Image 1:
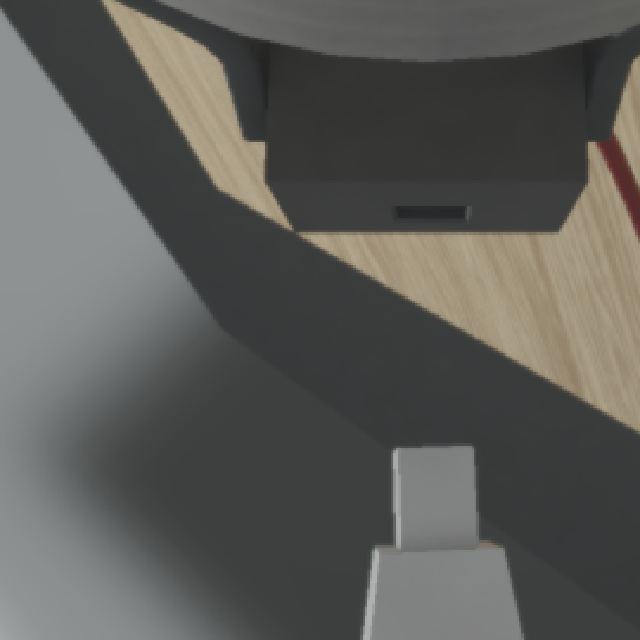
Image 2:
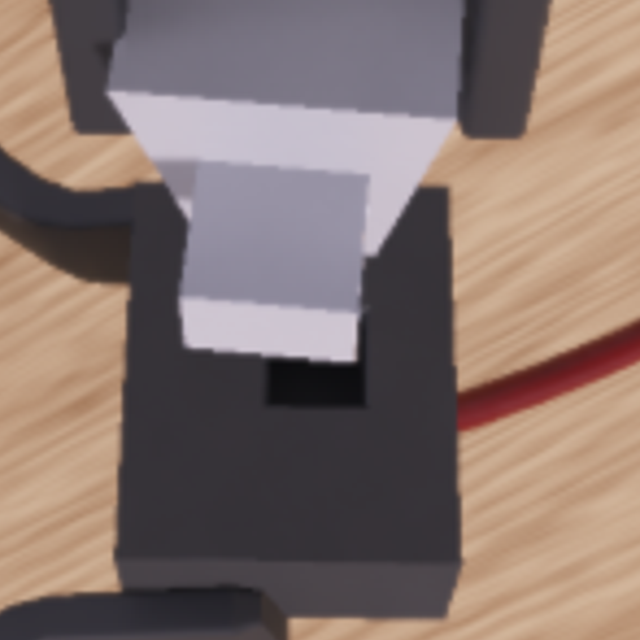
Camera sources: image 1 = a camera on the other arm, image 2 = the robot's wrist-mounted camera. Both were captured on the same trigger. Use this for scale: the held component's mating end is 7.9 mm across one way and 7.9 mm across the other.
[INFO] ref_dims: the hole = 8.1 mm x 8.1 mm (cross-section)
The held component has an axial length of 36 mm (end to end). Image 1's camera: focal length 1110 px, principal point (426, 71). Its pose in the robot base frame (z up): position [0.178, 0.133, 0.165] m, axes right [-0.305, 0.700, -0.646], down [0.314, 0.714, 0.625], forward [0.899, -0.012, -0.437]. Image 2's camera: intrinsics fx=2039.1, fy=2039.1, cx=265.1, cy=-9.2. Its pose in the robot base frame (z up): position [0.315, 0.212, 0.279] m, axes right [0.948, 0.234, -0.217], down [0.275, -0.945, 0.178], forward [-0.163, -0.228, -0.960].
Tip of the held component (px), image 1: (432, 447)
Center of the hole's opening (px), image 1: (431, 214)
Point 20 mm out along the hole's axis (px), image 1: (431, 392)
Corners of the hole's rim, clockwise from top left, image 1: (395, 206), (467, 206), (465, 221), (397, 221)
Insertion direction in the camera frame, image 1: [0.00, -0.94, 0.33]
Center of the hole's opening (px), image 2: (316, 356)
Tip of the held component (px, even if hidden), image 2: (296, 230)
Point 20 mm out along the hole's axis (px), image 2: (322, 263)
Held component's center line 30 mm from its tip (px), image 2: (297, 12)
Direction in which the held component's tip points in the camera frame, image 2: [0.01, 0.54, 0.84]
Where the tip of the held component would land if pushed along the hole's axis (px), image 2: (292, 355)
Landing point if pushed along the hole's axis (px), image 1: (432, 210)

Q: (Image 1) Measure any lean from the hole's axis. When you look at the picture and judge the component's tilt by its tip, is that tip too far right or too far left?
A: The tip is too far left.

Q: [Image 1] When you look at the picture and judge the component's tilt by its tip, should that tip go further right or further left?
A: The tip should go further right.

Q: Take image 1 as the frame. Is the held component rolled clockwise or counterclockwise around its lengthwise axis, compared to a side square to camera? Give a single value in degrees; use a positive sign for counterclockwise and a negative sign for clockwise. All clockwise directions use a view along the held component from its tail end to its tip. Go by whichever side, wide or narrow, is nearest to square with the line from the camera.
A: -5

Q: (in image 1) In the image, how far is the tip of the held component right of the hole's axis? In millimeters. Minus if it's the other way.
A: 0.1

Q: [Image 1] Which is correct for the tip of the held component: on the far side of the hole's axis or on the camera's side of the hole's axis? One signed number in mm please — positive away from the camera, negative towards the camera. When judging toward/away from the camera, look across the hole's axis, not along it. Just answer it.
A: -2.1

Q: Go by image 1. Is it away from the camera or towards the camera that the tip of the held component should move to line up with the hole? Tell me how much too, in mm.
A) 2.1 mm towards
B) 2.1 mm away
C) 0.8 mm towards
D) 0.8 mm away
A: B

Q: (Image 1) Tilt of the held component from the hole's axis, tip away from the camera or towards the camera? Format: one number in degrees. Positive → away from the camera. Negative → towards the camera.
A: 1
